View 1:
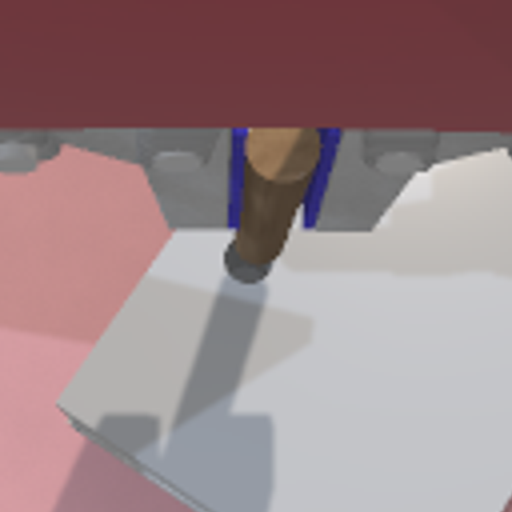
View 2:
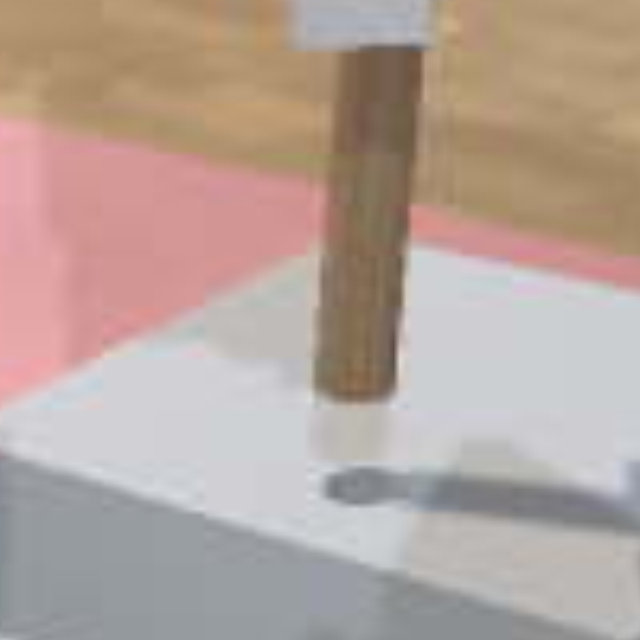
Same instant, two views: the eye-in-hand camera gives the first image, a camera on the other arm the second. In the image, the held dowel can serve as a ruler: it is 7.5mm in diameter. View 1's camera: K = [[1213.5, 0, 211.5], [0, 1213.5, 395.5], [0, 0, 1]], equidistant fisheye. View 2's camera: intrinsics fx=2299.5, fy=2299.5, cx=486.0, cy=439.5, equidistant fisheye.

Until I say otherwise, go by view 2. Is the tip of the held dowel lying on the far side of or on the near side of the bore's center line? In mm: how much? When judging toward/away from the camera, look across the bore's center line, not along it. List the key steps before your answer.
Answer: View 2: tip at [354, 386], bore at [363, 486]
View 1: tip at [259, 240], bore at [248, 259]
Let g be the gap along the axis, d the offset away from view 2's camera, and s the offset to the right in view 2
s ≈ -0.4 mm
In view 2 it looks 9.1 mm out along the axis: 0.9 g + 0.44 d = 9.1
In view 1 it looks 1.2 mm across the axis (right is positive): 0.98 d + 0.18 s = 1.2
Solving: g = 9.5 mm, d = 1.3 mm
So: 1.3 mm to the far side
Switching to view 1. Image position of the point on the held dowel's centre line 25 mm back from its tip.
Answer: [266, 210]
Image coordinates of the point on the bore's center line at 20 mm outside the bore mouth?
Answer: [253, 223]
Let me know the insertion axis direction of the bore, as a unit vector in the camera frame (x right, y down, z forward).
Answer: [0.00, 0.14, 0.99]
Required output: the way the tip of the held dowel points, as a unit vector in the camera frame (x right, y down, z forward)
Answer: [0.00, 0.02, 1.00]
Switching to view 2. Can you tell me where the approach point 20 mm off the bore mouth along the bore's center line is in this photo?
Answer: [353, 283]
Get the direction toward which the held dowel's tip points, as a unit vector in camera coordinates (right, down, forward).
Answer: [-0.09, 0.90, 0.43]
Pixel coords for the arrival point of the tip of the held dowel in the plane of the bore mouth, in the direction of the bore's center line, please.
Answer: [359, 480]
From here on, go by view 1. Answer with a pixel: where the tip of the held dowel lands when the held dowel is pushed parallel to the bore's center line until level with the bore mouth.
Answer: [257, 256]
